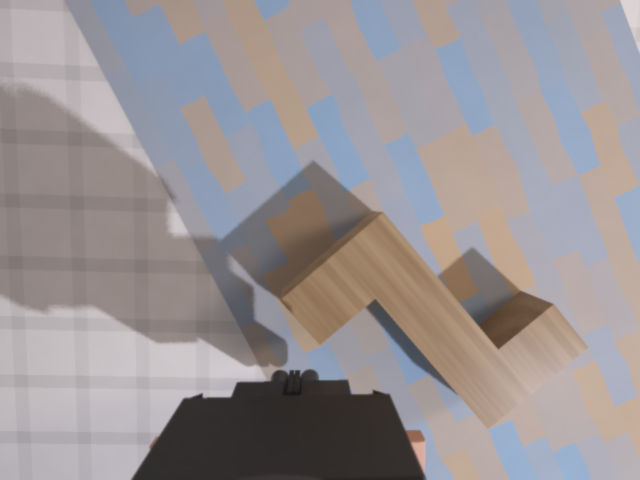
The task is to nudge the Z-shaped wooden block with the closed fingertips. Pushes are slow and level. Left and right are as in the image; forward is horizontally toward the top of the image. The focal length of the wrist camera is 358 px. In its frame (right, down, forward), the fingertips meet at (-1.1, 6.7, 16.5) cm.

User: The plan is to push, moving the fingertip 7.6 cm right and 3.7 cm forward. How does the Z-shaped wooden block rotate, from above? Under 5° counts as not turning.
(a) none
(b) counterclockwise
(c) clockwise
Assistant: a

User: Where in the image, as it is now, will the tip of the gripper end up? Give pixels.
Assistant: (461, 304)

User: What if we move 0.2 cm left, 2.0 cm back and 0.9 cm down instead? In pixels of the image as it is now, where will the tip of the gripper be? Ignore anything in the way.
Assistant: (291, 414)

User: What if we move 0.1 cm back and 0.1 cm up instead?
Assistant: (295, 387)
